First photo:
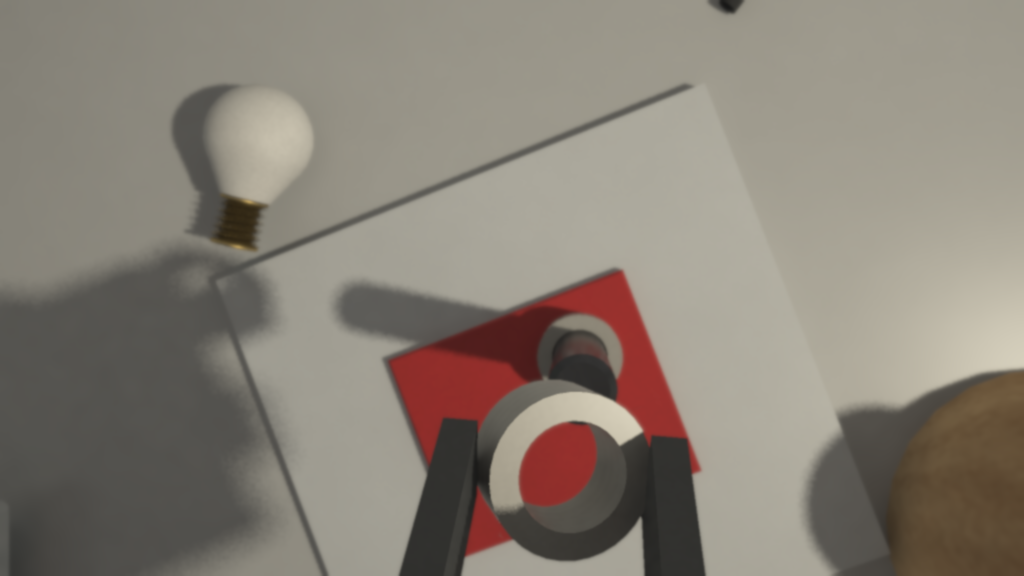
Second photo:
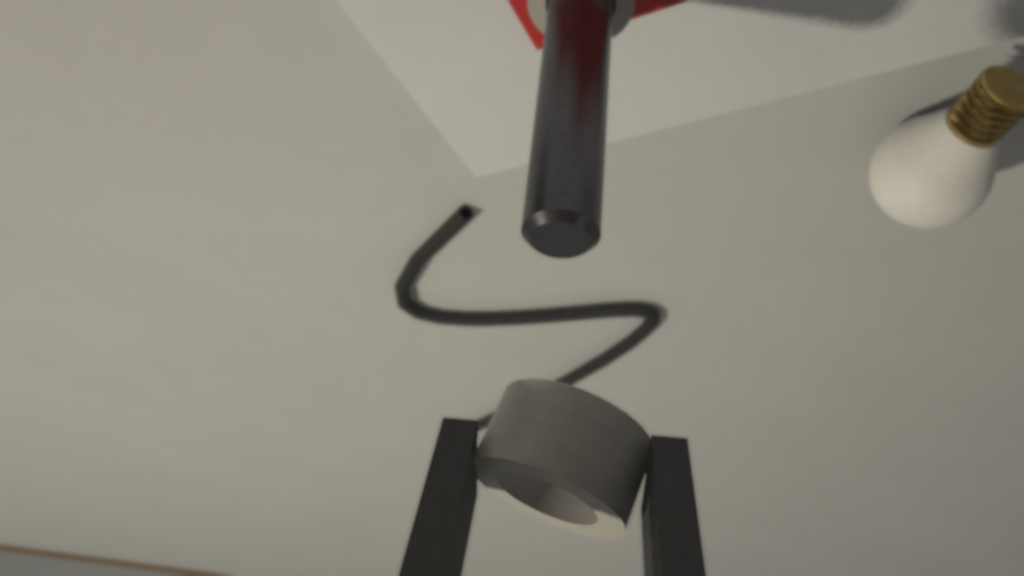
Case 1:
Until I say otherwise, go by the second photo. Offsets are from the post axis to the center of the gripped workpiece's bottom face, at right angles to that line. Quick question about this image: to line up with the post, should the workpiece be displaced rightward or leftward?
It should be displaced leftward.
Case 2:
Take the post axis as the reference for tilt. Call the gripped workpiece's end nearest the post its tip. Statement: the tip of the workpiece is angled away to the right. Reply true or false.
true
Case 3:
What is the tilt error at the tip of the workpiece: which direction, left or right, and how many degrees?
Right, 18°
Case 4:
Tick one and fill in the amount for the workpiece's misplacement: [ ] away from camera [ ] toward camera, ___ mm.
Toward camera, 4 mm
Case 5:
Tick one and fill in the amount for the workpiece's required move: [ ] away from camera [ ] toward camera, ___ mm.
Away from camera, 4 mm
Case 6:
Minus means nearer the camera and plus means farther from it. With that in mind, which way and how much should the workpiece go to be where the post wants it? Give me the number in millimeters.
+4 mm
